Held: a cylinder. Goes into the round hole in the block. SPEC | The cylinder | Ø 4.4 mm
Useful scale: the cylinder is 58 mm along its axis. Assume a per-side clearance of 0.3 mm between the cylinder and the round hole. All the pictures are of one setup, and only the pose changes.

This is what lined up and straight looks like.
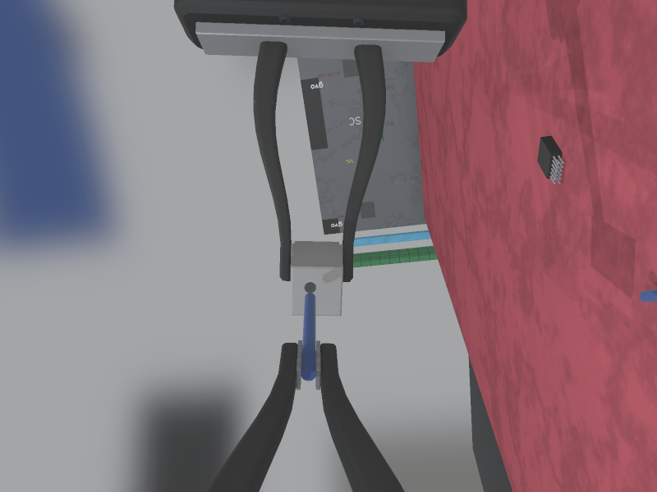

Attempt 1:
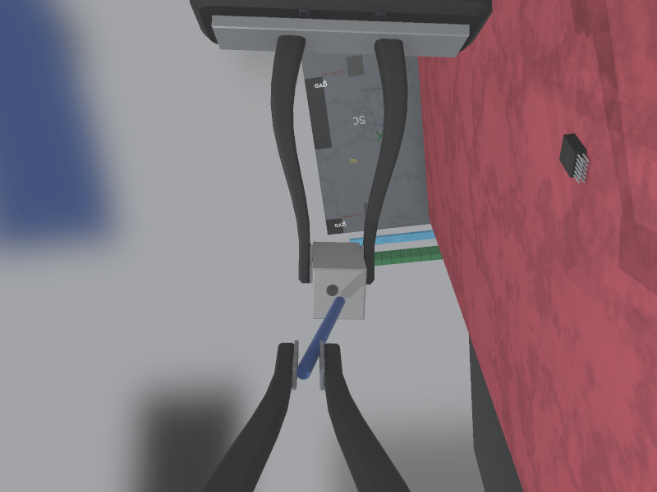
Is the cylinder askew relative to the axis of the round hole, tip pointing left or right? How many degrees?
13 degrees right
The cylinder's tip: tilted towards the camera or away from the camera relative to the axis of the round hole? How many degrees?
3 degrees away
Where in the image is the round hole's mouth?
[332, 290]
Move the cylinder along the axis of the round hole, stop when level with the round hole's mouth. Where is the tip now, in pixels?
[339, 297]

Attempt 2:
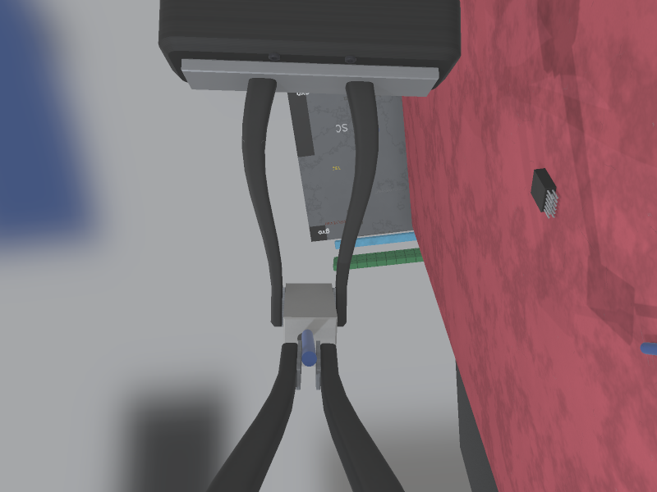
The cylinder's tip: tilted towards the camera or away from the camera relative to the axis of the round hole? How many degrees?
20 degrees away
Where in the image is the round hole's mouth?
[303, 338]
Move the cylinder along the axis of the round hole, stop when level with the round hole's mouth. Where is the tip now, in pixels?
[307, 333]

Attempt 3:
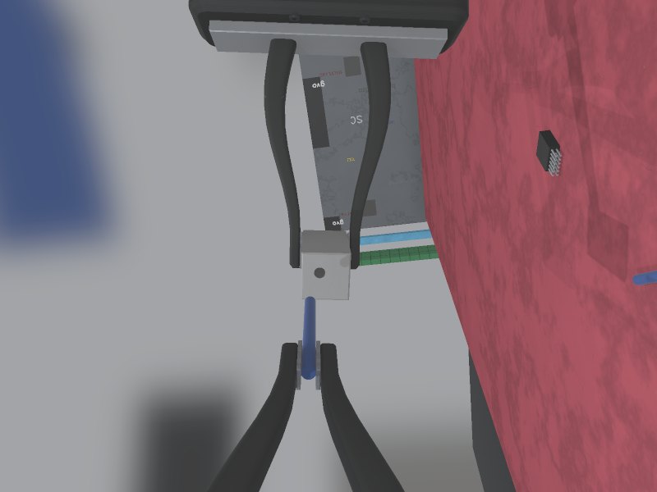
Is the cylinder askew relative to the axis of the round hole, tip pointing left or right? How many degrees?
0 degrees
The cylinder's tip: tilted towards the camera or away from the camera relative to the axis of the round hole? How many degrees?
2 degrees away
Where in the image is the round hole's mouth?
[319, 272]
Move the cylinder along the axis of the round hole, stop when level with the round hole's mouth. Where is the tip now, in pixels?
[310, 281]

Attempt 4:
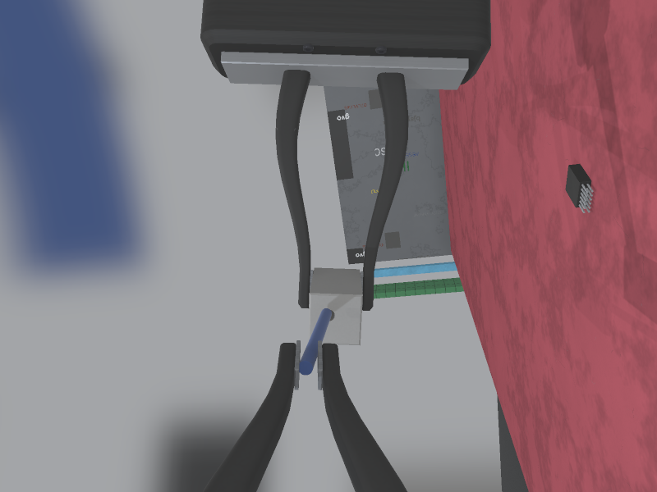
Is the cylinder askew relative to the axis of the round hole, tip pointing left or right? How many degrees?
5 degrees right
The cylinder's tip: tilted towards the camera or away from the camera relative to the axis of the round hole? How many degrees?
5 degrees away
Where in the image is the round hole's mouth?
[328, 315]
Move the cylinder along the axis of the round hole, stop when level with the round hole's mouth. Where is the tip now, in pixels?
[326, 310]

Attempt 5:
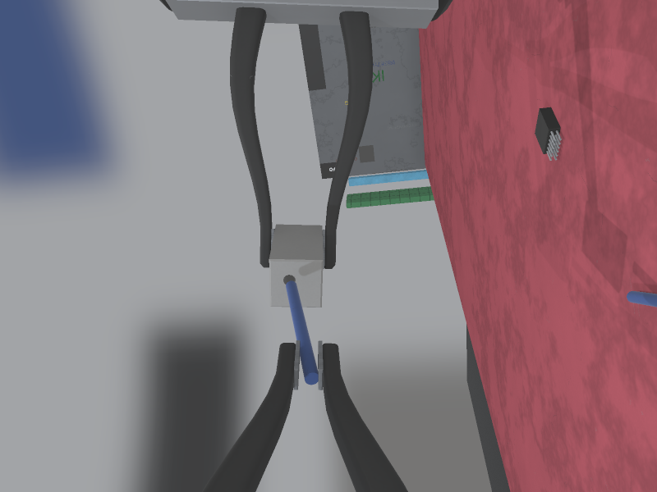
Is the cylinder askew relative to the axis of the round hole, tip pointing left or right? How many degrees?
9 degrees left
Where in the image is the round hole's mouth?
[289, 280]
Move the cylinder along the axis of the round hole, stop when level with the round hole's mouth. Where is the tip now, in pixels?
[292, 277]

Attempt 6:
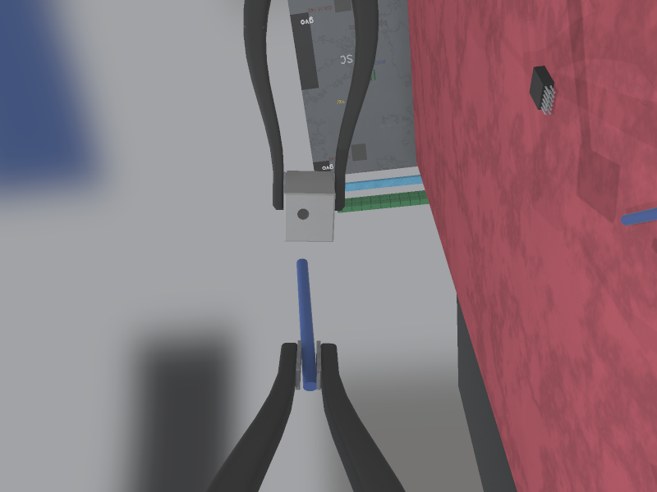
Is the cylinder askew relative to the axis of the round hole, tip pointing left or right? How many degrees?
3 degrees left
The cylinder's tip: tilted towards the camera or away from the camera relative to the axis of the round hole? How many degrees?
15 degrees towards
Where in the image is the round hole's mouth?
[303, 214]
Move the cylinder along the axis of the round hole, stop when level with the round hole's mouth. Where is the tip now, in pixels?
[302, 235]

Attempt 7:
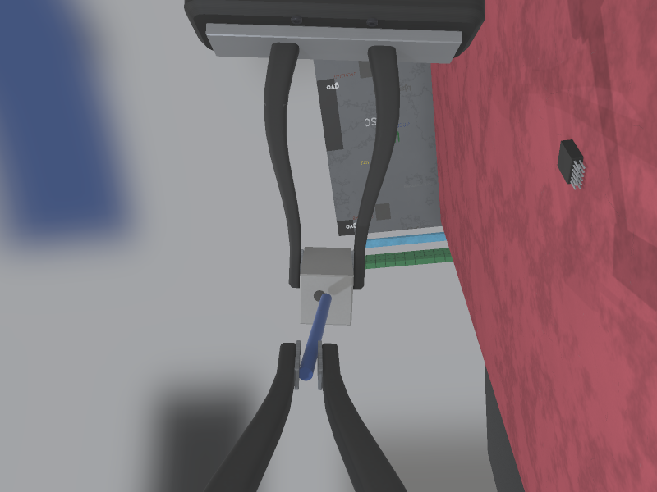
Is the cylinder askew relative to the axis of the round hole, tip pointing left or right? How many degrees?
6 degrees right
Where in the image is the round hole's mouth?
[319, 296]
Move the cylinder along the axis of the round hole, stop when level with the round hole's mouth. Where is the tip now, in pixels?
[326, 294]
